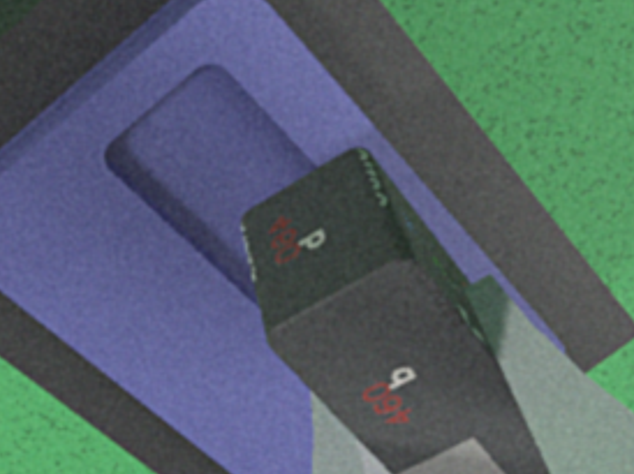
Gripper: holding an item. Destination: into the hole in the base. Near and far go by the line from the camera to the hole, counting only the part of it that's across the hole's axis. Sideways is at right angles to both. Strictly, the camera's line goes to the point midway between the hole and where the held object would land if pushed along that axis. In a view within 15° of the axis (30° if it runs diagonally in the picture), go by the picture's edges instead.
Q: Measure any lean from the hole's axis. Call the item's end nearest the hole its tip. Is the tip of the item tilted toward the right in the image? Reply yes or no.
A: yes
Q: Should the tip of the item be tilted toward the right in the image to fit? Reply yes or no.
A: no
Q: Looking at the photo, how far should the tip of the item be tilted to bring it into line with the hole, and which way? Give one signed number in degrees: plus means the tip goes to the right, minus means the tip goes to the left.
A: -9°
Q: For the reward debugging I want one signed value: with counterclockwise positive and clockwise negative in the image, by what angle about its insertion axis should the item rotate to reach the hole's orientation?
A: 3°
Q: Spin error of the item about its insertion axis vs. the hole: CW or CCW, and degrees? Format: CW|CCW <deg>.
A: CW 3
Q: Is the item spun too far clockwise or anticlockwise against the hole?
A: clockwise
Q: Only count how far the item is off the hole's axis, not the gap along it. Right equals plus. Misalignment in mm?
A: 9 mm
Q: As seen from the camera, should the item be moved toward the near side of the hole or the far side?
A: near
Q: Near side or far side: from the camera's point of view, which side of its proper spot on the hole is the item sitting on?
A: Far side
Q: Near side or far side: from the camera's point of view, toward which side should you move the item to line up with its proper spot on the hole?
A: Near side
